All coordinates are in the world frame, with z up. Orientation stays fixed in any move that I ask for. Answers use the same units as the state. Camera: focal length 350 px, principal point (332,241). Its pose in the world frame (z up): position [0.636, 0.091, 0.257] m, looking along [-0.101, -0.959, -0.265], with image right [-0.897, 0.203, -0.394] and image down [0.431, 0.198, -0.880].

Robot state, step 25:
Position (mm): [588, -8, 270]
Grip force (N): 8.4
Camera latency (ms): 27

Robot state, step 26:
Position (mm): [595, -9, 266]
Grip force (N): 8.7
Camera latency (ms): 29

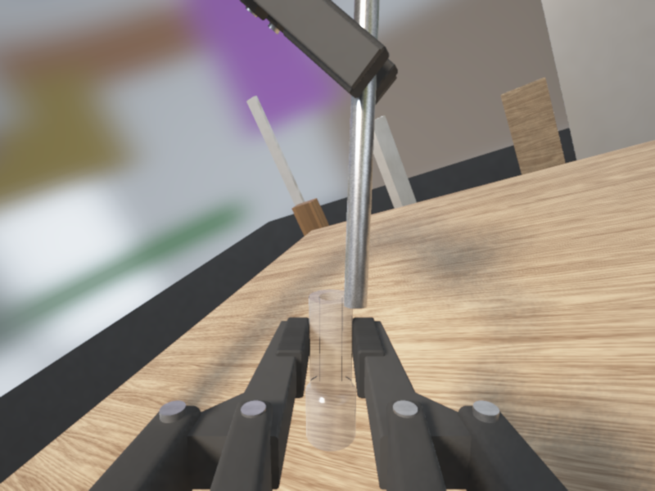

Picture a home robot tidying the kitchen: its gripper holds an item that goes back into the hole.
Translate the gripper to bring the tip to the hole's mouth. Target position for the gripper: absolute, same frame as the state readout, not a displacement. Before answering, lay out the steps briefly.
Now at [595, -9, 266]
Move by [5, -11, 2]
x: 595 + 5 = 600
y: -9 - 11 = -20
z: 266 + 2 = 268
=> [600, -20, 268]
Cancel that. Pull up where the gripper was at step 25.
[588, -8, 270]
